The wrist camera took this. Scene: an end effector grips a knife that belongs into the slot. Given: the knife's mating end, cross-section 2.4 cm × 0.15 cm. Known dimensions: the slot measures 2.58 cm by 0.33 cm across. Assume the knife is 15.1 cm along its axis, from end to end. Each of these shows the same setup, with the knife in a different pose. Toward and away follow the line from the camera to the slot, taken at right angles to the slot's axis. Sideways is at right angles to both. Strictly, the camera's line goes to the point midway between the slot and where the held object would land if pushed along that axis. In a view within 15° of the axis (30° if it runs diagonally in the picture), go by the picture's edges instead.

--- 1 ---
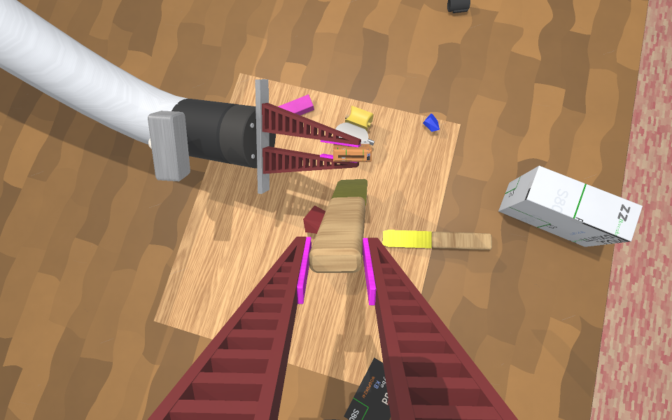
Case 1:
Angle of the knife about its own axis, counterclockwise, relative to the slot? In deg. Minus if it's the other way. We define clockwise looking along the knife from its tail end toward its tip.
4
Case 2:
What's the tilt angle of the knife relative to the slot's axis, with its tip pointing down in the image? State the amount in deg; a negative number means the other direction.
3
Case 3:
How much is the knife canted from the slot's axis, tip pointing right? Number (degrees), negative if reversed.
5
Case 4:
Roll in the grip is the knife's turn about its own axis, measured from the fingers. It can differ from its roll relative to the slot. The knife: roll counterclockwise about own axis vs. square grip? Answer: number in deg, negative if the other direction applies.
4

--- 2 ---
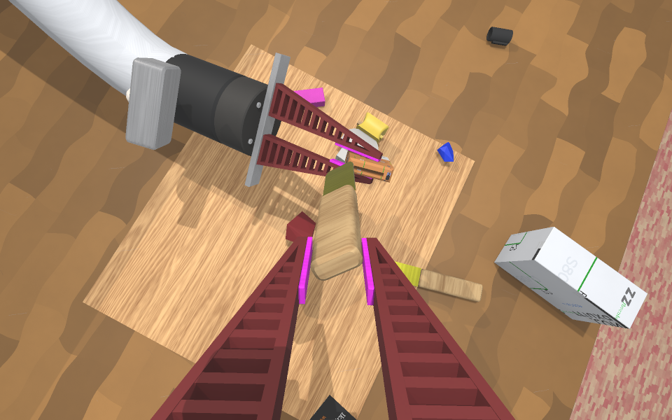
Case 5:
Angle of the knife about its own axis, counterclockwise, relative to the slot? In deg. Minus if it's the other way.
42
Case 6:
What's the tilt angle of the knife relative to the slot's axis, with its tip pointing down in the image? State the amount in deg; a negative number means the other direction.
-2
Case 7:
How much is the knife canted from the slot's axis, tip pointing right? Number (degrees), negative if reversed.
1
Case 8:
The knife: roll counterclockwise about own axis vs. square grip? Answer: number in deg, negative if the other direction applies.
28

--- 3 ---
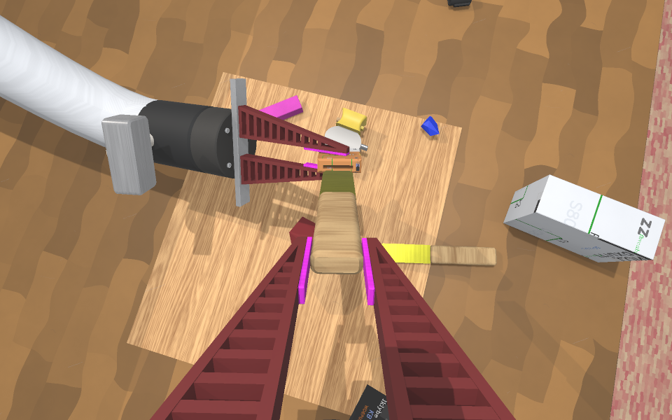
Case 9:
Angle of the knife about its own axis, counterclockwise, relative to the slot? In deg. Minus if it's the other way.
0
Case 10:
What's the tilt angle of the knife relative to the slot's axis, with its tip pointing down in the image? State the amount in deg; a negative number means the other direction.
0
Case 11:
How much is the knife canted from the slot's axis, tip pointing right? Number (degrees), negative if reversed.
0
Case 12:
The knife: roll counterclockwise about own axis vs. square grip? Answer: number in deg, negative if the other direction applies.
0

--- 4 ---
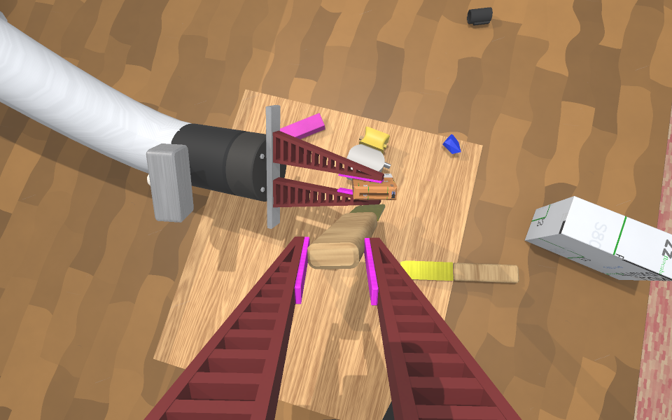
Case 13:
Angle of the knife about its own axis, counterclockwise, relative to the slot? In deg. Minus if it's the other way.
7
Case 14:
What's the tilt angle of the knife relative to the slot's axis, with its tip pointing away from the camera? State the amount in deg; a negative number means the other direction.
15
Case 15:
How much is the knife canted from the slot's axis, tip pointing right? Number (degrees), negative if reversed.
8
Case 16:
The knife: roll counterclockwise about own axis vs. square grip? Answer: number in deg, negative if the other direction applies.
6

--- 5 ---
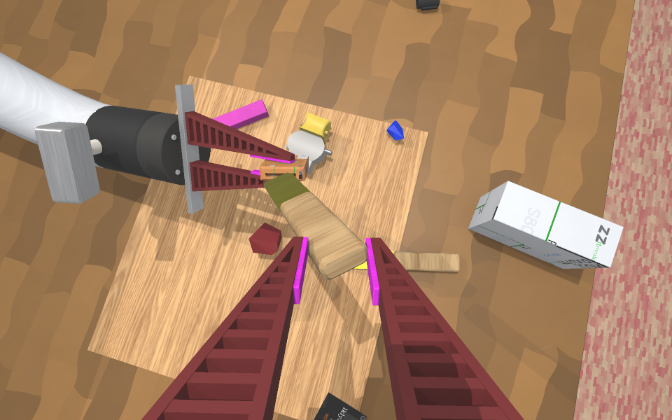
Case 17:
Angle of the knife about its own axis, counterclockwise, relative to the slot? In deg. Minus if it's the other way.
19
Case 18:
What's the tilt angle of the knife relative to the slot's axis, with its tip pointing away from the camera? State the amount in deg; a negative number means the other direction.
12
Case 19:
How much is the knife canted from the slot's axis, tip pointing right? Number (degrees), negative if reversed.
-17
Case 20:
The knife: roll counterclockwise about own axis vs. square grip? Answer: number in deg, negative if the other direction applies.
19

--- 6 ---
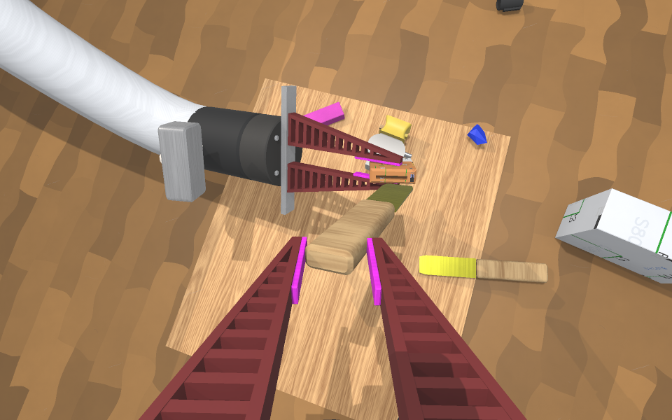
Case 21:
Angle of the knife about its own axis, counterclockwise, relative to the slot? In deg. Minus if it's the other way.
0
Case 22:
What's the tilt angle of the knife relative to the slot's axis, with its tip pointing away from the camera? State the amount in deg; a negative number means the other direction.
9
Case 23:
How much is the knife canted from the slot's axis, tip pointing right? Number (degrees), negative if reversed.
15
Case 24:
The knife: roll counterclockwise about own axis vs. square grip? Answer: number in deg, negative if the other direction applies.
-1

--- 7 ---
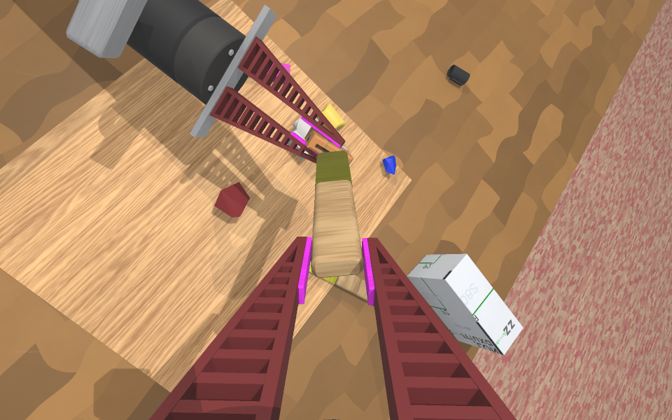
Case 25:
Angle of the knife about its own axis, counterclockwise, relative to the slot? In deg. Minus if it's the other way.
39
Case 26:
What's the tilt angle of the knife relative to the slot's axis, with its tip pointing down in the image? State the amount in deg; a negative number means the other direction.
-7
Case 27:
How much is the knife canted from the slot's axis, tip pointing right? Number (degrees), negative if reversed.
6
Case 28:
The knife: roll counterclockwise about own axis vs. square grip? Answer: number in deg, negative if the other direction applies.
7

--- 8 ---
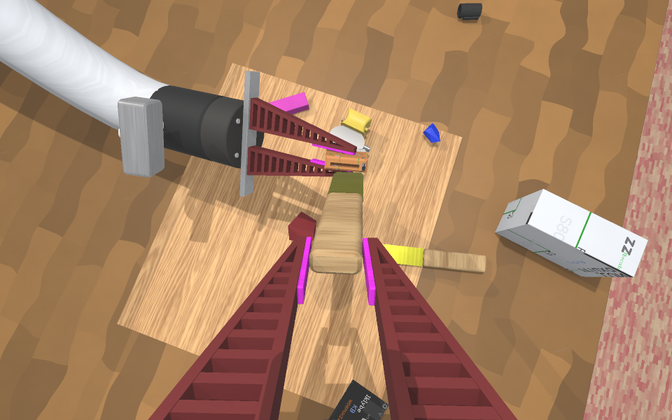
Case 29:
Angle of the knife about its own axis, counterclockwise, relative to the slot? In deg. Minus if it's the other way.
5
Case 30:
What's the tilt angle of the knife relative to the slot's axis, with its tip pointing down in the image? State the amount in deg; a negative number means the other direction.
1
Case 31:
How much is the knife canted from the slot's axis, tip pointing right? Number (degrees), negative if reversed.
4
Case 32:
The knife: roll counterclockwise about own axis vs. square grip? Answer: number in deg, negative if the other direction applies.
0
